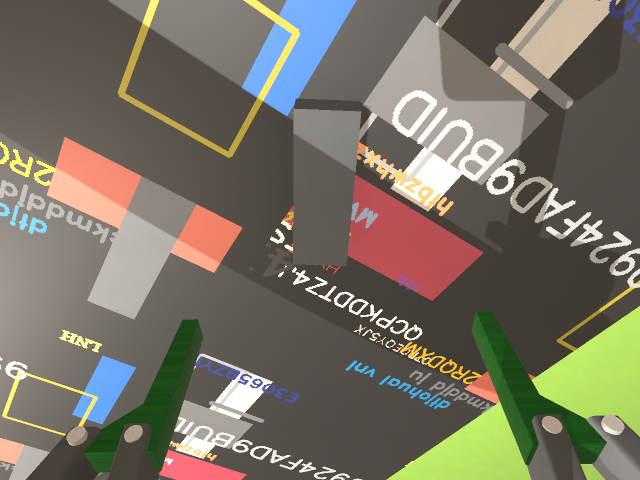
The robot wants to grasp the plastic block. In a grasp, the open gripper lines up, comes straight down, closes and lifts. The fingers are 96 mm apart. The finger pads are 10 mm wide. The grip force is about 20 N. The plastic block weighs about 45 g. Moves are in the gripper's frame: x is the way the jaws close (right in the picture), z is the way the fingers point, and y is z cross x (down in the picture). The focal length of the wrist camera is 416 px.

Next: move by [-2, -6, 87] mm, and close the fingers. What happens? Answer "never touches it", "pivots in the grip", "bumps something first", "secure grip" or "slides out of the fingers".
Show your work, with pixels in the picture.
Open fingertips: [235, 198] and [421, 191]
Their height above the table: 21 mm
Way in: clear.
Between the pads: nothing. They close 4 mm short of it.
Answer: never touches it
